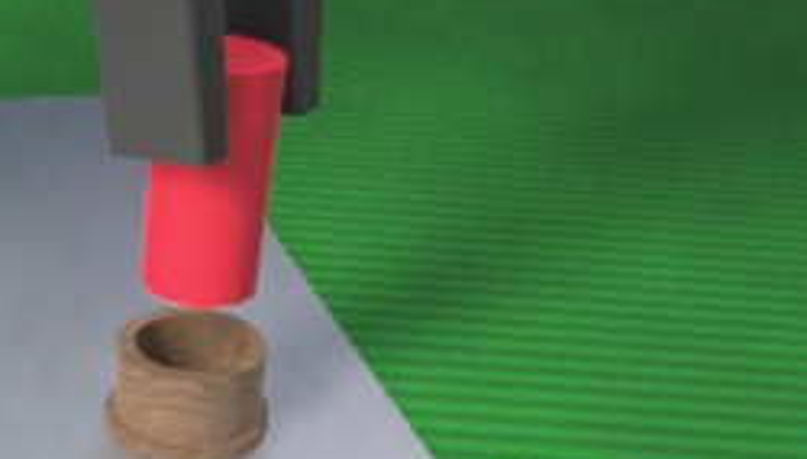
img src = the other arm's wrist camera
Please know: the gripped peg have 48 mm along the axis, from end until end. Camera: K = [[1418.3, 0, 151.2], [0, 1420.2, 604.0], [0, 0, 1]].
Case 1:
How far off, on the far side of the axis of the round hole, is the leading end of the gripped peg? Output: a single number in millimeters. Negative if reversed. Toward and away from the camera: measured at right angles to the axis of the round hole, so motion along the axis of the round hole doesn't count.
-2.0

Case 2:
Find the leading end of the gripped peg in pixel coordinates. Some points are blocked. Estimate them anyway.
(199,281)

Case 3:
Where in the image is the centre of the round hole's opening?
(191,342)

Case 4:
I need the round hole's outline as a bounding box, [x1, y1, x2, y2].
[134, 315, 248, 371]

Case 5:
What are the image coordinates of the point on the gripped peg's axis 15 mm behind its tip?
(205,215)

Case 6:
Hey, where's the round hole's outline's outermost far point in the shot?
(193,315)

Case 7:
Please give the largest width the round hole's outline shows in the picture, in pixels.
115

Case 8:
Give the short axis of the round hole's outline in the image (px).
56

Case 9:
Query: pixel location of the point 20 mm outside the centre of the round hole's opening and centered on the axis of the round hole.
(197,259)

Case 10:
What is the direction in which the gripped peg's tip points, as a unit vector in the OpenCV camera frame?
[-0.08, 0.79, 0.61]

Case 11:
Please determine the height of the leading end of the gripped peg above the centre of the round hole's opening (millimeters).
15.8

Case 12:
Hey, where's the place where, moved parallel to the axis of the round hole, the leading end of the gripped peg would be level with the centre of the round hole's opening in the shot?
(194,346)

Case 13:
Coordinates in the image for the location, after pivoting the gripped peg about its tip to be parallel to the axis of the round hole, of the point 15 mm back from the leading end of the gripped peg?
(203,216)
